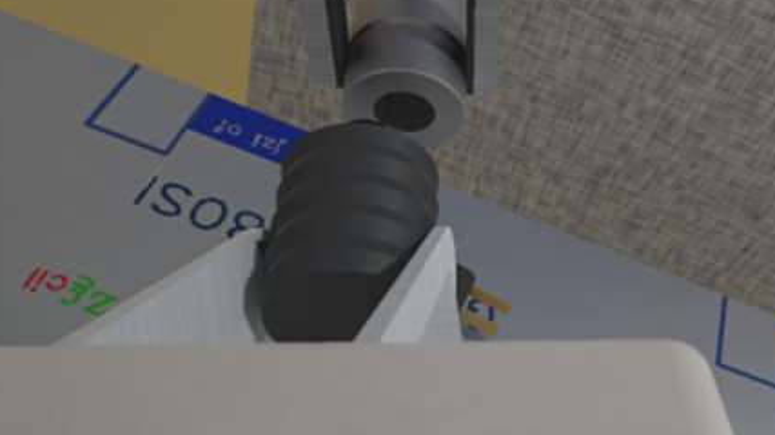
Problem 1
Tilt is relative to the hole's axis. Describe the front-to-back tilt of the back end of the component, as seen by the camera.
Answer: Leaning toward the camera
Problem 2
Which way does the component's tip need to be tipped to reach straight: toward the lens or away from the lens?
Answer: Toward the lens, by 9.3°.
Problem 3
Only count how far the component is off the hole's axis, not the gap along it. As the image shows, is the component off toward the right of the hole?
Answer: No
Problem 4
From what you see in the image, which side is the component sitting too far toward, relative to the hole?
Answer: The left
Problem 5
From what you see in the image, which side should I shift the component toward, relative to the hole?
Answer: The right
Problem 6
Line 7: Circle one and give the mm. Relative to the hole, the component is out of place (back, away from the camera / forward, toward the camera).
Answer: Back, away from the camera, 2 mm
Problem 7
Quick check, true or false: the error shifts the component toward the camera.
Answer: False
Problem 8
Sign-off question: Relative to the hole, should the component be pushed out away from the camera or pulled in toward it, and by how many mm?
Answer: In toward the camera, 2 mm
